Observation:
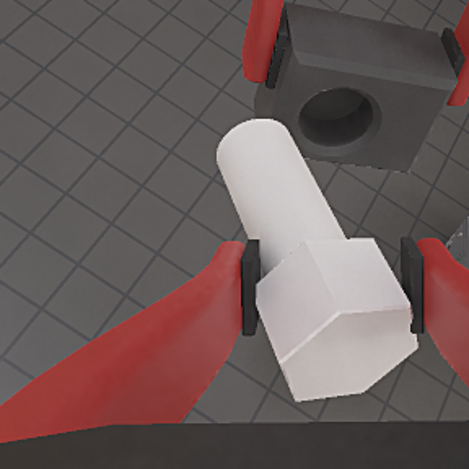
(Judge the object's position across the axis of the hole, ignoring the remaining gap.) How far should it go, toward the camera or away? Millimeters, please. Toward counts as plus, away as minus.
-11.3 mm
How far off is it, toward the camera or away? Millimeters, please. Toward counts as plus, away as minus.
+11.3 mm
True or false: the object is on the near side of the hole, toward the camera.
True
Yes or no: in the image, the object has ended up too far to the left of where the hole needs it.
Yes
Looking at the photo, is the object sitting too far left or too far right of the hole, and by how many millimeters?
Too far left, 22.0 mm
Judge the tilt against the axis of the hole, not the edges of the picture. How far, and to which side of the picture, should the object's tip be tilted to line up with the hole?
14° to the right
